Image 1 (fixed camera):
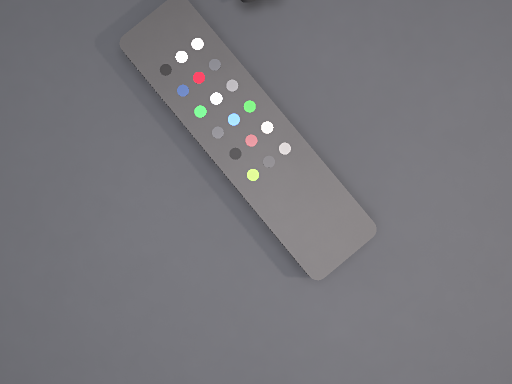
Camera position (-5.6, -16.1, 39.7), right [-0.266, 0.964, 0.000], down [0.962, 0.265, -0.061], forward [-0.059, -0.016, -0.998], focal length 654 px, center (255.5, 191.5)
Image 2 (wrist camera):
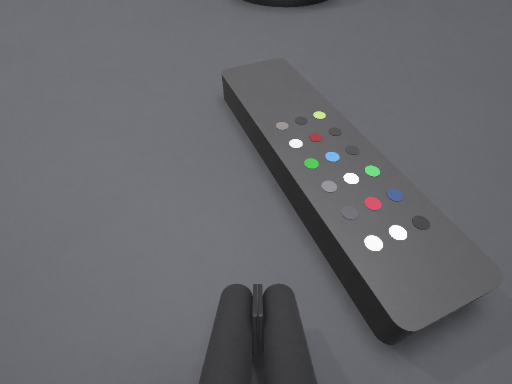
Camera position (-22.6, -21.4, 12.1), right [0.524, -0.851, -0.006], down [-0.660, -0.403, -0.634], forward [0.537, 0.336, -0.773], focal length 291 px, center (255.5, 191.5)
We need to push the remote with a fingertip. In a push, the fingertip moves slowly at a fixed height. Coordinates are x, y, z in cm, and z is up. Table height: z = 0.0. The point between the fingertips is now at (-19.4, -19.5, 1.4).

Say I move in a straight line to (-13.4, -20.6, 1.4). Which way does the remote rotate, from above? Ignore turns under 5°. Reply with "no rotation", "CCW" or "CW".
CCW
